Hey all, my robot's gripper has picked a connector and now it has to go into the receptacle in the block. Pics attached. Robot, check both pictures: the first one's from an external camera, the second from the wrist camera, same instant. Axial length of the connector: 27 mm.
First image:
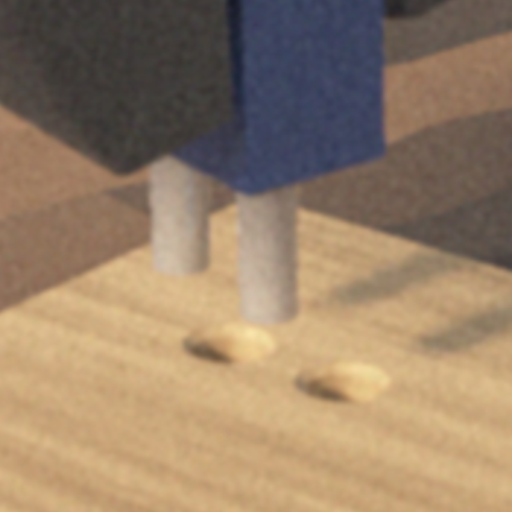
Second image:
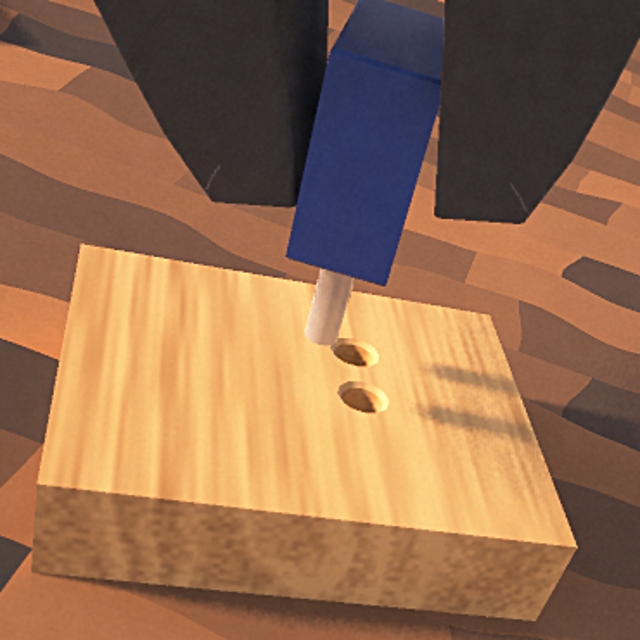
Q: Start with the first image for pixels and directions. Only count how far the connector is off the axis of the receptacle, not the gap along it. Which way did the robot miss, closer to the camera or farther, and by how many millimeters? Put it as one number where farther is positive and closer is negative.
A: -3.5 mm
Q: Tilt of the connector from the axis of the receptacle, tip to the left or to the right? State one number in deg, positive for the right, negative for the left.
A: 1
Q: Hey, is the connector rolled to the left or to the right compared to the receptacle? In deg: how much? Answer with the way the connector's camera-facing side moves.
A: left, 15 degrees
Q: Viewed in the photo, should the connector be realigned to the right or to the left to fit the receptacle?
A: Right
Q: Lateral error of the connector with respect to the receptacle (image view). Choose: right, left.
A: Left
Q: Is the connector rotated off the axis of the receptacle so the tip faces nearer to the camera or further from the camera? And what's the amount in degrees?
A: further, 1 degree
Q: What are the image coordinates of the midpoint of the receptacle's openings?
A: (284,363)
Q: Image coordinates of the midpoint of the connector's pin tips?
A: (225,288)
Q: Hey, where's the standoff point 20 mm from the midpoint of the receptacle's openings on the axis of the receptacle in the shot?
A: (280,22)
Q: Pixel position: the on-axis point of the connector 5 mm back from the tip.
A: (222,202)
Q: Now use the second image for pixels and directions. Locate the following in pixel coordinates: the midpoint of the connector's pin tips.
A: (327,315)
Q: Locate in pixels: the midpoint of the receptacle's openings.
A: (358,373)
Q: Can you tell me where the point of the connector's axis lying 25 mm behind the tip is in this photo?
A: (394,57)
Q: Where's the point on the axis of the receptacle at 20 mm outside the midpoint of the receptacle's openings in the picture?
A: (415,194)
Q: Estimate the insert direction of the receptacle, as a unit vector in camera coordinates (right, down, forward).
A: [-0.25, 0.72, 0.65]
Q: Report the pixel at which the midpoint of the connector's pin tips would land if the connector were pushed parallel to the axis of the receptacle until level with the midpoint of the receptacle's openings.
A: (314,365)
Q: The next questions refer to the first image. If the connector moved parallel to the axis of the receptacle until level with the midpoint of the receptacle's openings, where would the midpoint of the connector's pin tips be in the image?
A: (227,389)
